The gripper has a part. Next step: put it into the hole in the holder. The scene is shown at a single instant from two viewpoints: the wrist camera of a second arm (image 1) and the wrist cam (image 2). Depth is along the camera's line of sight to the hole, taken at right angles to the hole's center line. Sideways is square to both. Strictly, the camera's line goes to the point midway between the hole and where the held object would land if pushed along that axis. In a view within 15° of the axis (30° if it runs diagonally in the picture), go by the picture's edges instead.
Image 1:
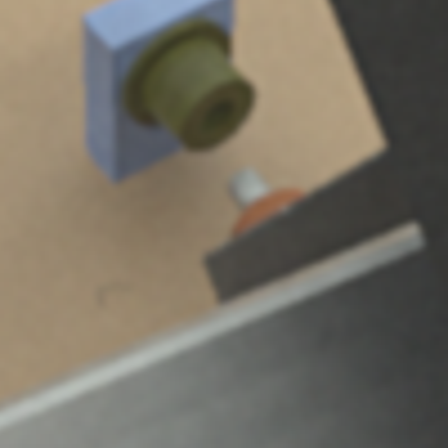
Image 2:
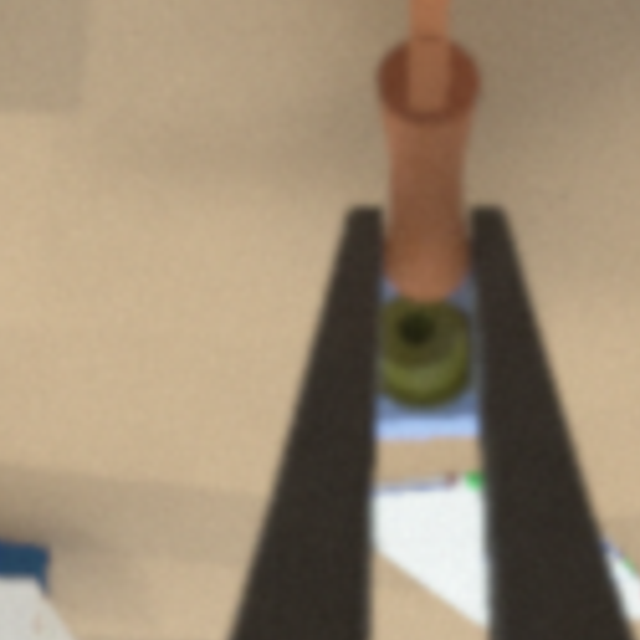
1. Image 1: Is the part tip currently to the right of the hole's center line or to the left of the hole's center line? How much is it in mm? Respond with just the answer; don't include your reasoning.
left, 2.7 mm

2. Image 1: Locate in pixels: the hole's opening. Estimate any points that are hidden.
(218, 116)

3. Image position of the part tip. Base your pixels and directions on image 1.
(242, 180)

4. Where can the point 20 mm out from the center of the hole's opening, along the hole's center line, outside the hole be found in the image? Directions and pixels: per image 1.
(339, 244)

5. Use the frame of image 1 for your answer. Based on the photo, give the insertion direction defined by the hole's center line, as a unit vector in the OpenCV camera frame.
[-0.59, -0.58, 0.57]

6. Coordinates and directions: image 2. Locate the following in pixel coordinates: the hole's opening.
(416, 329)

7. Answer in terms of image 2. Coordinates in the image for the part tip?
(425, 284)

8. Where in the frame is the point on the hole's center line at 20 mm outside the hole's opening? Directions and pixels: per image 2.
(389, 250)

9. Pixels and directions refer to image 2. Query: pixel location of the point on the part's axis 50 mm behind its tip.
(429, 17)

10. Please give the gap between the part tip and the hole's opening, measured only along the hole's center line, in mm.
6.8 mm

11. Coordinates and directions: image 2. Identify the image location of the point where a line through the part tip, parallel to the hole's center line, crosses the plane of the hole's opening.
(433, 309)

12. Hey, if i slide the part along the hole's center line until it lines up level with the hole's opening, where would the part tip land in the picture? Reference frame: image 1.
(203, 138)

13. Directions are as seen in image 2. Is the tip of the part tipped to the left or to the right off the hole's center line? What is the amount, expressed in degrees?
left, 7°

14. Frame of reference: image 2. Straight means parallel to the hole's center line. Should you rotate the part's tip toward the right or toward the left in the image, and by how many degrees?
Toward the right, 7°
